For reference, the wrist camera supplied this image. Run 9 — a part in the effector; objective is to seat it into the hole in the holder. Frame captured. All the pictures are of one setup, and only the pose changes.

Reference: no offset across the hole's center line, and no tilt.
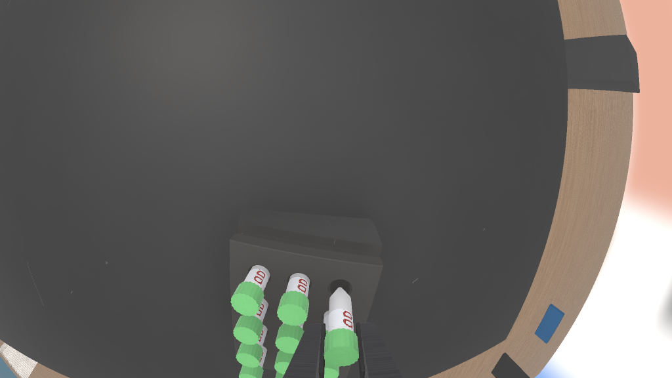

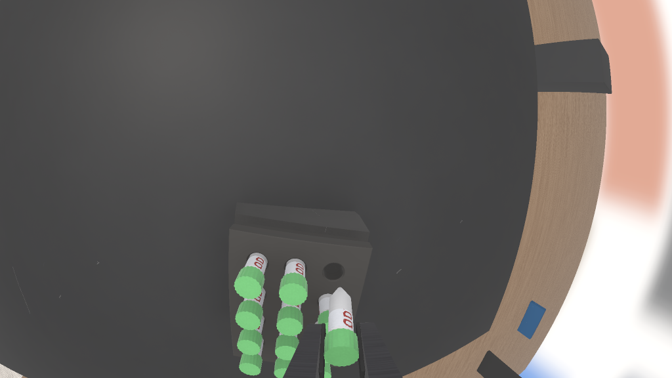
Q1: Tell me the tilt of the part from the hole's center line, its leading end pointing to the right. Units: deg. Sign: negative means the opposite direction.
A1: 6

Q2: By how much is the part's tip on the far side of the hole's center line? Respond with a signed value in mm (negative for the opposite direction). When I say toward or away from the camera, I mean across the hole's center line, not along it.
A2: 2.5

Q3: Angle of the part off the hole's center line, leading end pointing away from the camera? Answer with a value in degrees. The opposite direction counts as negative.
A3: -1

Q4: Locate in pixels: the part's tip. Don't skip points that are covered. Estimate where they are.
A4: [339, 289]

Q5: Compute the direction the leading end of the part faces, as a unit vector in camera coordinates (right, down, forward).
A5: [0.00, -0.21, 0.98]

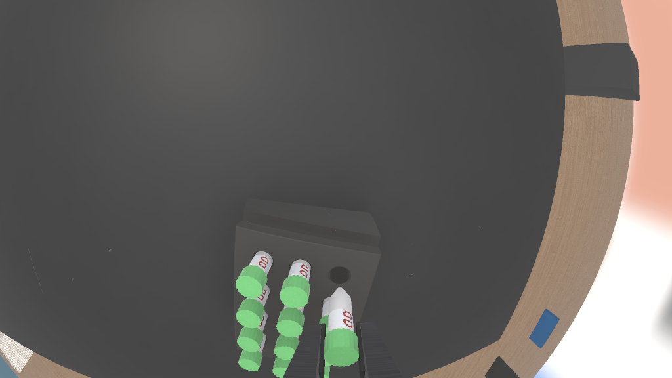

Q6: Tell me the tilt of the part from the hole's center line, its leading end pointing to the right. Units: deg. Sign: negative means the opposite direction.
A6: 0

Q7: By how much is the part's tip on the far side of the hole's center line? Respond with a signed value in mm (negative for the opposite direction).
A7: 2.1

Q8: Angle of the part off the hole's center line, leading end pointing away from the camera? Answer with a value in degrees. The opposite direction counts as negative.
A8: 0

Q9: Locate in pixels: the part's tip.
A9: [339, 289]

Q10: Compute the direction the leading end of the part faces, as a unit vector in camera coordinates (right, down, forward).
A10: [0.00, -0.21, 0.98]

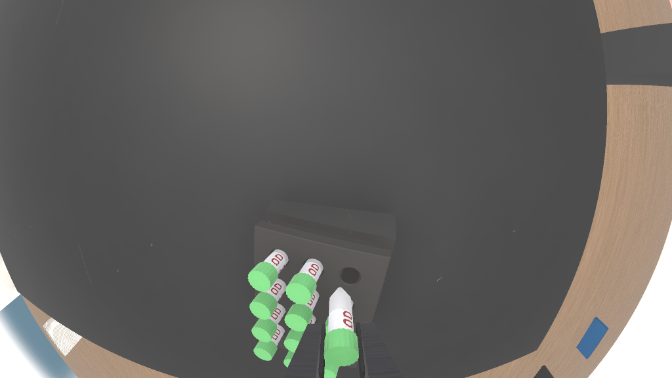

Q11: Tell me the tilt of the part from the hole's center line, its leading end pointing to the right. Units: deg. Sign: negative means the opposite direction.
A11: -12

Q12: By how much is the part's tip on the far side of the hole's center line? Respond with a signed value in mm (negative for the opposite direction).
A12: 0.9

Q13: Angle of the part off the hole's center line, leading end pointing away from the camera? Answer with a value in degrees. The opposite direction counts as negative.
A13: 3

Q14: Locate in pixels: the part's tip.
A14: [339, 289]

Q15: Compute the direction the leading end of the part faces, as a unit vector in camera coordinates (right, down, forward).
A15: [0.00, -0.21, 0.98]

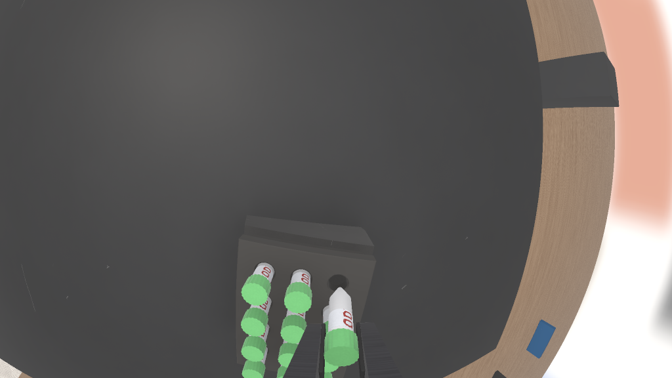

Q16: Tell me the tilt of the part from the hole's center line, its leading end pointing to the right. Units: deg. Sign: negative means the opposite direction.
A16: 4

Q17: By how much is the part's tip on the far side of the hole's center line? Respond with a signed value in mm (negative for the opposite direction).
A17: -3.6

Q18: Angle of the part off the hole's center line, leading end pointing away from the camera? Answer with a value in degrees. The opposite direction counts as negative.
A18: -6

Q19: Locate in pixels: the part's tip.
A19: [339, 289]

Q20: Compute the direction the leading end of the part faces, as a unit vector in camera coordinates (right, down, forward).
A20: [0.00, -0.21, 0.98]

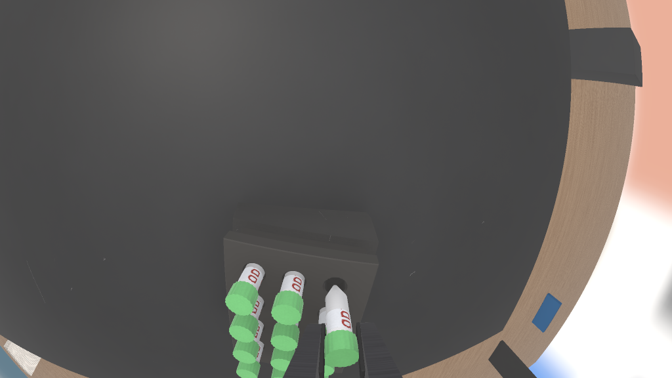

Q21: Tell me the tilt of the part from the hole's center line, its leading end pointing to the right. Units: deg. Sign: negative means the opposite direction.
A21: -3

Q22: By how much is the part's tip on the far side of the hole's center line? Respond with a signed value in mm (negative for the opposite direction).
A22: 0.0

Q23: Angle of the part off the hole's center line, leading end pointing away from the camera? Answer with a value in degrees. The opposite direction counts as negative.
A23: 0

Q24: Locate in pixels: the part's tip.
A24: [335, 286]

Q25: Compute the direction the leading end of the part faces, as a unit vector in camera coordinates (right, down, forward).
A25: [-0.06, -0.27, 0.96]

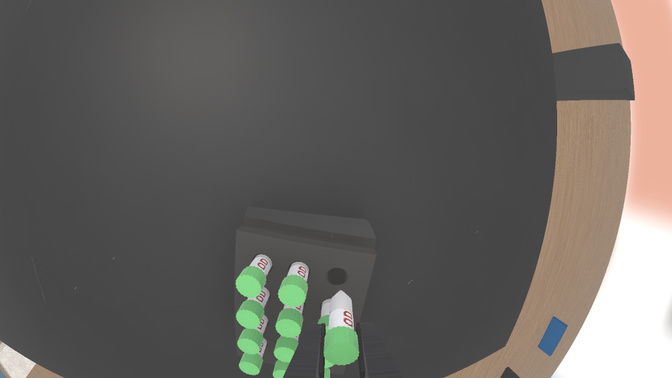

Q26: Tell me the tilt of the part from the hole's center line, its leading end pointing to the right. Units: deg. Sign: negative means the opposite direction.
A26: 1

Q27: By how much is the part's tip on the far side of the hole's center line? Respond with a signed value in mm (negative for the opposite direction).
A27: 2.3

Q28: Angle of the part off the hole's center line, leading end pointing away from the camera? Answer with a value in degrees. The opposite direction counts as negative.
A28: 0

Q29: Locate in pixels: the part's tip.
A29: [340, 292]

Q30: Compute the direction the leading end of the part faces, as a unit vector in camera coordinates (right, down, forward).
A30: [0.01, -0.14, 0.99]

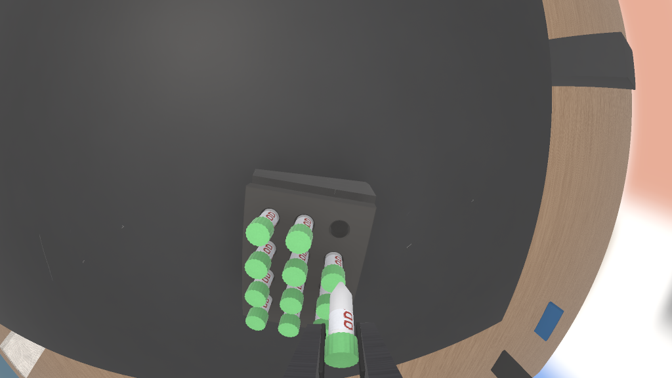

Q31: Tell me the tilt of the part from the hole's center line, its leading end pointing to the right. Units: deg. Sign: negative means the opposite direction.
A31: 1

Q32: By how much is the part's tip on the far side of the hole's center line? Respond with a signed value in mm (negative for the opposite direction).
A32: 13.6

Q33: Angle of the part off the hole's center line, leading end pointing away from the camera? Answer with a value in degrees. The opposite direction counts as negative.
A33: -8

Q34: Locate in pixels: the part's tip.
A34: [340, 283]

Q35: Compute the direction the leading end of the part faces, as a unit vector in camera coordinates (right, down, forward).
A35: [0.01, -0.35, 0.94]
